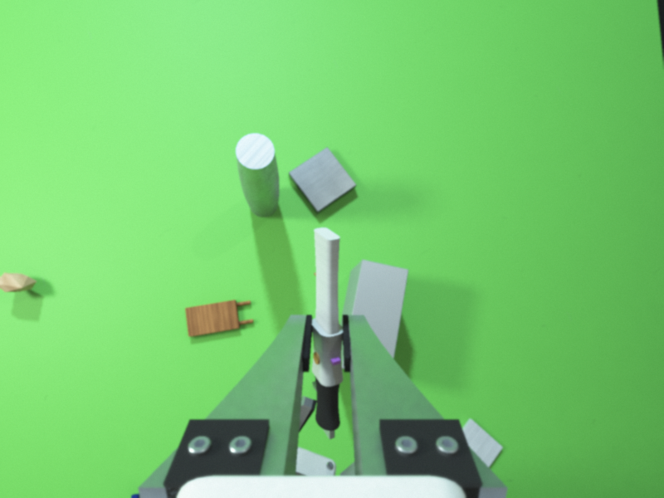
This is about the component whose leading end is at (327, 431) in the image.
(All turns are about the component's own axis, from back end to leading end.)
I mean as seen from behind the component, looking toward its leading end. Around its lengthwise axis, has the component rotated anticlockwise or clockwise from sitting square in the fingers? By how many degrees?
26.0° anticlockwise
